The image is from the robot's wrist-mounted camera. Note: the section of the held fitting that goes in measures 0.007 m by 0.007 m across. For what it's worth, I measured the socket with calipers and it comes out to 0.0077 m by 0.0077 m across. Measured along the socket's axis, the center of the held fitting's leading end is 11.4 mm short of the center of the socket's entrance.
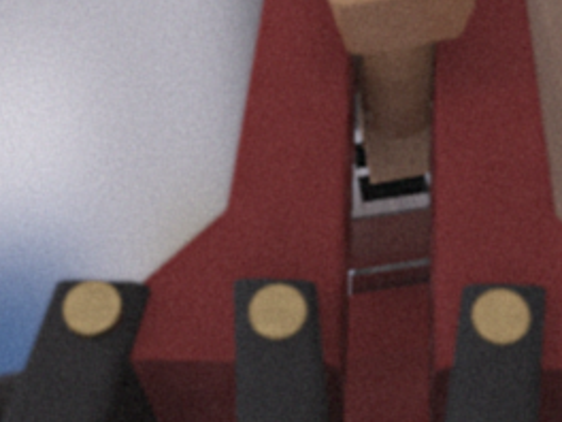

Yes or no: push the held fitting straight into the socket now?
No. Move the held fitting 0.6 mm to the left and 4.1 mm away from the viewer. Then push it straight in.

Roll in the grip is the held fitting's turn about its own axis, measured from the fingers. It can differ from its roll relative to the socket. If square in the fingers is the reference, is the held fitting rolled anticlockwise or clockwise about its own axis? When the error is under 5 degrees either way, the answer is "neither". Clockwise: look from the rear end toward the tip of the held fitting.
Anticlockwise

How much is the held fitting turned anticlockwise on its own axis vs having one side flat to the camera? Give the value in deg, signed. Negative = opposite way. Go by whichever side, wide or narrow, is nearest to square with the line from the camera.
10

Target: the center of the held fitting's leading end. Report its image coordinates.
(395, 152)

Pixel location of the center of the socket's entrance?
(390, 167)

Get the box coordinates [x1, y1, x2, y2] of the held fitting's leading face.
[360, 122, 431, 183]

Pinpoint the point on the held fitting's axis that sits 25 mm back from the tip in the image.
(393, 33)

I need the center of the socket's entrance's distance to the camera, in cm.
16.3 cm

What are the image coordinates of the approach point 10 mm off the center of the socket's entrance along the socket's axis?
(390, 127)

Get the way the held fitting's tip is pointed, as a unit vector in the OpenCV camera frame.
[0.03, 0.52, 0.85]

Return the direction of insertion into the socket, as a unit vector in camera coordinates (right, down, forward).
[0.01, 0.53, 0.85]

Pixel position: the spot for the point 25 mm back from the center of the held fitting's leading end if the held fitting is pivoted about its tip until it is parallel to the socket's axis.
(397, 29)

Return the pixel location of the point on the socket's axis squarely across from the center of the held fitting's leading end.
(390, 121)
